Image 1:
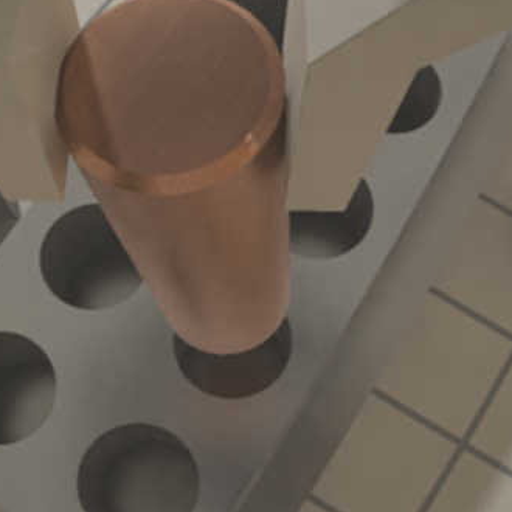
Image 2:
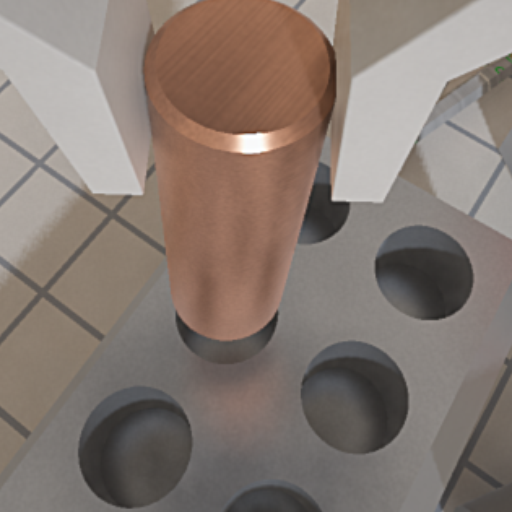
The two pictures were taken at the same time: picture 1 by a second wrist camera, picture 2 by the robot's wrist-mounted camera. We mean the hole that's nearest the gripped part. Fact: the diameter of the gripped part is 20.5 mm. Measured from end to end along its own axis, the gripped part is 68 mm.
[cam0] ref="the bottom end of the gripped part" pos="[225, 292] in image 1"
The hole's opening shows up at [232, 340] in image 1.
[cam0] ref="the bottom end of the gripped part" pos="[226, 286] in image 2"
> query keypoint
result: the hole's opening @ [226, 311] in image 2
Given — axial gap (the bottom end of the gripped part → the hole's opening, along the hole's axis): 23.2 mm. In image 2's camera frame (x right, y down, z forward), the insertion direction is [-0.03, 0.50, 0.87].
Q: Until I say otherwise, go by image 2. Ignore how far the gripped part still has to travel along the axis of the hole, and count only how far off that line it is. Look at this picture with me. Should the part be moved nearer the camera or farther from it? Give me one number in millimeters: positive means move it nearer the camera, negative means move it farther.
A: -2 mm
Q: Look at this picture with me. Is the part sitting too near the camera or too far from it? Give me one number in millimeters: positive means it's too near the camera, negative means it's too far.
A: +2 mm
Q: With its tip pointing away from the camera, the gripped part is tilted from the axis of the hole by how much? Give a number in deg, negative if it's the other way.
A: -1
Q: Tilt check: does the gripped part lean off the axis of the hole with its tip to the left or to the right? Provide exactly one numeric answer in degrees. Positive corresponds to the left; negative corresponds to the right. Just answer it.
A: +3
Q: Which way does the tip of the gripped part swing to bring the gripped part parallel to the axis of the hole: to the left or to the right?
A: right
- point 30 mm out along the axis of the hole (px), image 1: [227, 293]
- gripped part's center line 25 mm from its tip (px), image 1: [211, 242]
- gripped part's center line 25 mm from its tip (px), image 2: [230, 231]
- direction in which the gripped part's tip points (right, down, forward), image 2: [-0.08, 0.52, 0.85]
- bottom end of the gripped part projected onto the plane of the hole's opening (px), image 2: [228, 321]
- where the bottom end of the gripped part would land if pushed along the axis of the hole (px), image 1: [229, 329]
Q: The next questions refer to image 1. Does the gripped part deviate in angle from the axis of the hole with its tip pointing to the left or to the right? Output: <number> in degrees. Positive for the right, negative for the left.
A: +3
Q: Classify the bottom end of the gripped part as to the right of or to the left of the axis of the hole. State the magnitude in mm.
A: 0 mm
